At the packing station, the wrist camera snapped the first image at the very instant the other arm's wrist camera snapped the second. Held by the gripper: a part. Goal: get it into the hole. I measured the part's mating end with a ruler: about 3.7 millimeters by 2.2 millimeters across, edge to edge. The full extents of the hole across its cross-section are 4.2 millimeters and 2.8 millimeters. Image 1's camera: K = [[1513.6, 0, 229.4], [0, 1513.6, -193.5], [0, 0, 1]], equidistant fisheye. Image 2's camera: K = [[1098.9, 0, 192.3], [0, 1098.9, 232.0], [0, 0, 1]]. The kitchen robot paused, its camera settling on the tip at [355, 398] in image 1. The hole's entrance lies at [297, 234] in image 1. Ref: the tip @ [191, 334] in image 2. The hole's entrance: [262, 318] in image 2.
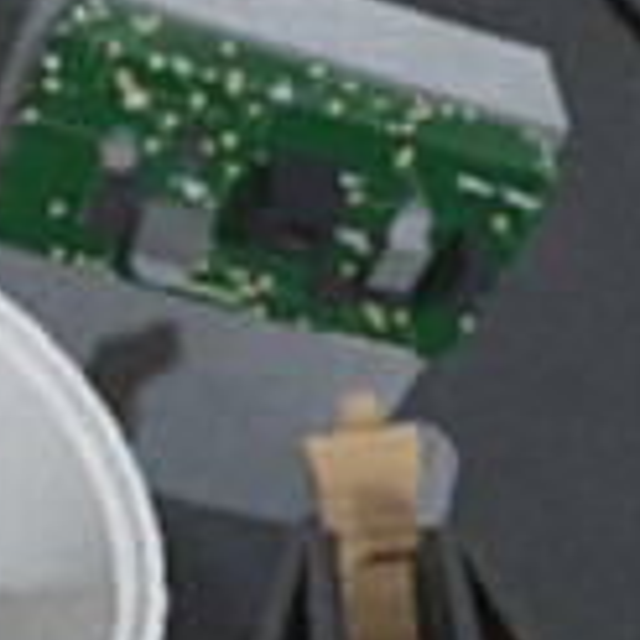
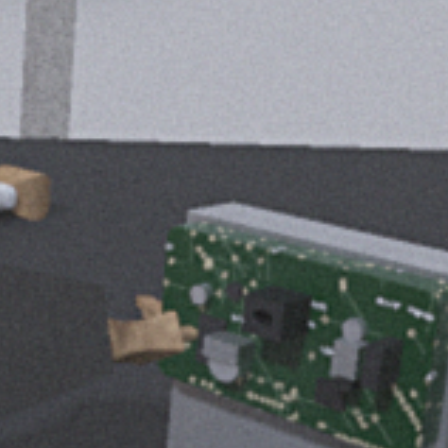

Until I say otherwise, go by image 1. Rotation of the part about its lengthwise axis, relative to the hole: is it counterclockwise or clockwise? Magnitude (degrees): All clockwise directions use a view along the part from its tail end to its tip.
Unclear from this view: probably between 16° counterclockwise and 53° counterclockwise. A closer look or another angle would help.
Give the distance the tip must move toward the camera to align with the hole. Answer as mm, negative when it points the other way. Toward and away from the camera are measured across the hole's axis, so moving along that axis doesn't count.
-1
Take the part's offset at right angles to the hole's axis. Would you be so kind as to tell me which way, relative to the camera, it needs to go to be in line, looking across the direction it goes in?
Away from the camera
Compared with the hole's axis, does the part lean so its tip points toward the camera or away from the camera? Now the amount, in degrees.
Away, 7°
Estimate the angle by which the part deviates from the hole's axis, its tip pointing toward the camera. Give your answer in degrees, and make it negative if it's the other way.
-7
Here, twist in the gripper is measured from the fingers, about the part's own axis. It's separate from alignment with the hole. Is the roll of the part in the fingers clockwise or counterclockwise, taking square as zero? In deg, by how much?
Hard to tell from this view: probably between 9° clockwise and 27° counterclockwise. I'd look again from closer, or from another side.
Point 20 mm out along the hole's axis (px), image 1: [304, 363]
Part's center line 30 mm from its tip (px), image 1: [377, 628]
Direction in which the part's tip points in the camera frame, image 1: [0.01, -0.30, 0.96]
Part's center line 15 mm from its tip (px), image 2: [129, 341]
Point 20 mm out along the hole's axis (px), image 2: [196, 339]
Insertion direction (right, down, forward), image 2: [0.61, -0.12, 0.78]
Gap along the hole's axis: 27 mm
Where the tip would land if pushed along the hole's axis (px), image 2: [280, 306]
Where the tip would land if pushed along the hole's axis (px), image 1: [340, 222]
